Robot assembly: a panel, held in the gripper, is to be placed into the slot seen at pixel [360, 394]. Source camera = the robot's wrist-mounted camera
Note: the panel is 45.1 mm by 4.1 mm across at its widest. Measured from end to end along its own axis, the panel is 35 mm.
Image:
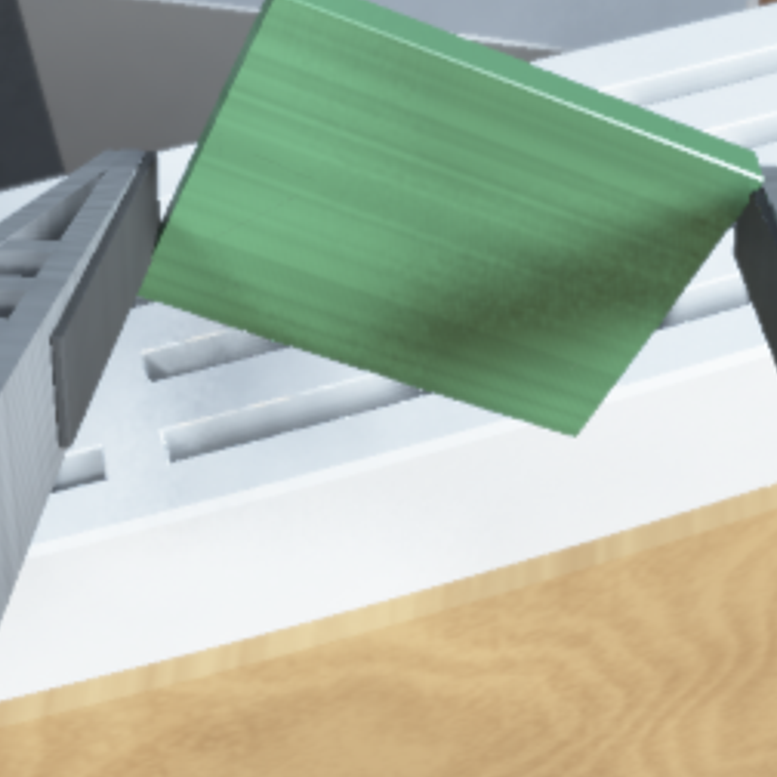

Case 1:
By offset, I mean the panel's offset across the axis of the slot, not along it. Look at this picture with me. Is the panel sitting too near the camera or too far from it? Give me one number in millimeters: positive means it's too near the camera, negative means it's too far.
+16.1 mm
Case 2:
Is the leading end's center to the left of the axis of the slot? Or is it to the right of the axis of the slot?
Right
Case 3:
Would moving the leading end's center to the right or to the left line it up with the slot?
Left
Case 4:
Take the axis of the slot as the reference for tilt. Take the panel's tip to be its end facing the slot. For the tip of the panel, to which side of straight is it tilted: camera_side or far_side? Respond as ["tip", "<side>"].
["tip", "camera_side"]
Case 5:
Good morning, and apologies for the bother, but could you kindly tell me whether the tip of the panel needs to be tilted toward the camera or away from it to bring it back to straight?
Away
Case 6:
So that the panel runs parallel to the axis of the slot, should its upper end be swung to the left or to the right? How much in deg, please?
Left, 28°
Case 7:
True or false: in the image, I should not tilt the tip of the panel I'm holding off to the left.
True
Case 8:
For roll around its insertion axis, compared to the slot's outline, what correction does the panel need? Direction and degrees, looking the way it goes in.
Counterclockwise 18°
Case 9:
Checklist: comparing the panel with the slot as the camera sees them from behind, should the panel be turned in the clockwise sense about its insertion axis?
No
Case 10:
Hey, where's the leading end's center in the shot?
(362, 357)
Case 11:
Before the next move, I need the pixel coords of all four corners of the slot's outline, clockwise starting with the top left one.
(161, 430), (544, 328), (557, 357), (169, 462)
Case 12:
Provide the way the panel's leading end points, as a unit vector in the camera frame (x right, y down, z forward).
[-0.43, 0.73, 0.53]
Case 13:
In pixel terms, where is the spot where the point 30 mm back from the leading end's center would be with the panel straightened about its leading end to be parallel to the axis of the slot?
(334, 134)
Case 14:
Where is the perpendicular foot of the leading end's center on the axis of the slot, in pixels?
(338, 231)
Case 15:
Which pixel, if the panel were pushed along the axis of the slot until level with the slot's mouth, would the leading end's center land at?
(383, 513)
